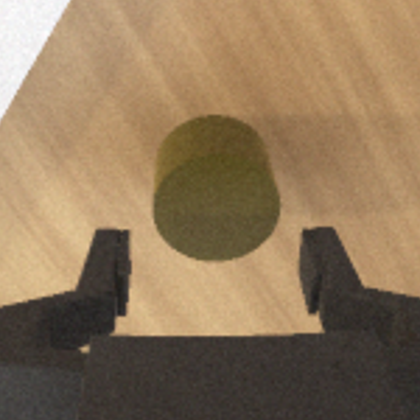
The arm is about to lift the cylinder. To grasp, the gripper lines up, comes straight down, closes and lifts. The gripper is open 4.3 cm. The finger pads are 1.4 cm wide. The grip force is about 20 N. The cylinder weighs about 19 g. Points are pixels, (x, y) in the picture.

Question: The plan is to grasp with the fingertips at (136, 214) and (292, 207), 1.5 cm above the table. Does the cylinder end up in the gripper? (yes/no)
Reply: yes
